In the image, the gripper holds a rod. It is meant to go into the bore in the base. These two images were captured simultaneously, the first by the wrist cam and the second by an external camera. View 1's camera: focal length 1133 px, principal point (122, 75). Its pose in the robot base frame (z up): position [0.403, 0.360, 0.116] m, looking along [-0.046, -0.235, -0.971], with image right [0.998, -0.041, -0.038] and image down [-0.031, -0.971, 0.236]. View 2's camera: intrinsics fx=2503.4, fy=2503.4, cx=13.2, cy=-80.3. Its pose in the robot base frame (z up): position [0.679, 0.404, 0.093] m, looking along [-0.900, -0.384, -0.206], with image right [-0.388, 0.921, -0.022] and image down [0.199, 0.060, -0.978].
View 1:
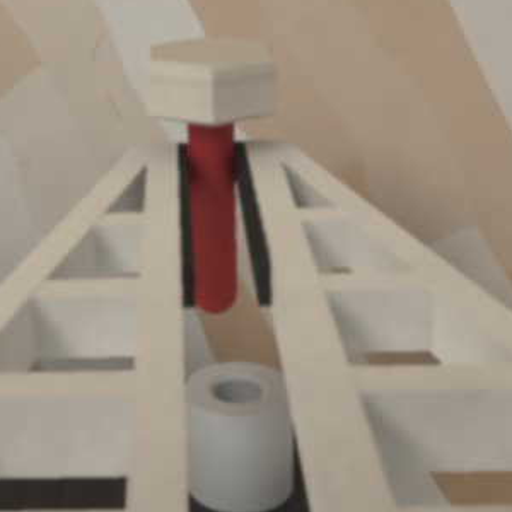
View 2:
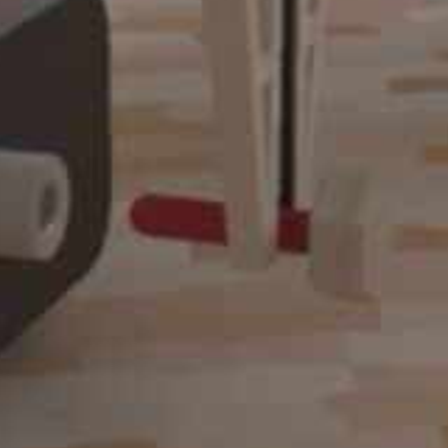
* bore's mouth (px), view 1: (237, 388)
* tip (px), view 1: (215, 311)
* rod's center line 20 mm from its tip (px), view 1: (211, 144)
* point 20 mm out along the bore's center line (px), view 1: (234, 226)
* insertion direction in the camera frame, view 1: [0.04, 0.97, 0.23]
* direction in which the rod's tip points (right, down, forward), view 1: [0.04, 0.97, 0.23]
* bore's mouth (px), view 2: (49, 207)
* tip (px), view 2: (130, 213)
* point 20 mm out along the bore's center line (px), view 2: (205, 225)
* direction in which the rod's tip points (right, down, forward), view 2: [-0.92, -0.06, 0.38]
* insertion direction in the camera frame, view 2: [-0.92, -0.06, 0.38]
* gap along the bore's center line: 9.6 mm
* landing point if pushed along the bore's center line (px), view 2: (57, 204)
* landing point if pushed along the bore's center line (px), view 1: (217, 386)
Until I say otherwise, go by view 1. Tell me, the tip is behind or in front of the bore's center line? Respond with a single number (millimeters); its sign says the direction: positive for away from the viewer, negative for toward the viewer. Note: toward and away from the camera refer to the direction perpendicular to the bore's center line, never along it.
0.3
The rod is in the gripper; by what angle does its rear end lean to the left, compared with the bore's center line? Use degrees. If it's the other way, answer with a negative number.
0
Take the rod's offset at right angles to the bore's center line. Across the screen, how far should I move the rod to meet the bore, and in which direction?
2.4 mm to the right
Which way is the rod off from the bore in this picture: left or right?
left
